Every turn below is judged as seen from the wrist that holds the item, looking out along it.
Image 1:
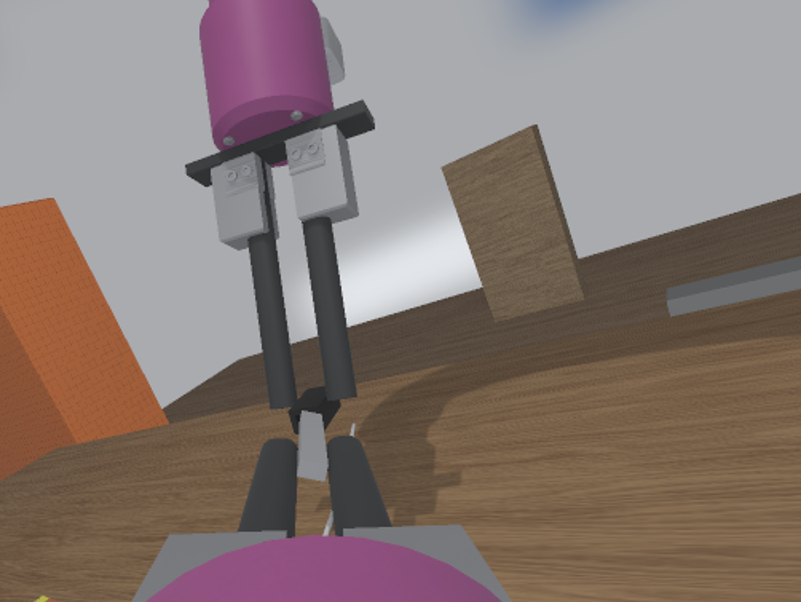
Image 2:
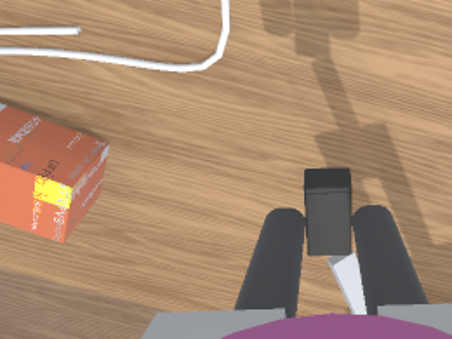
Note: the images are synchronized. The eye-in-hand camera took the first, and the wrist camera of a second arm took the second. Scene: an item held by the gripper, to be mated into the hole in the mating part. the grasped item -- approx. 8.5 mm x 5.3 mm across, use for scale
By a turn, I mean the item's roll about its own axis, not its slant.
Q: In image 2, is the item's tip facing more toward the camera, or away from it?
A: Toward
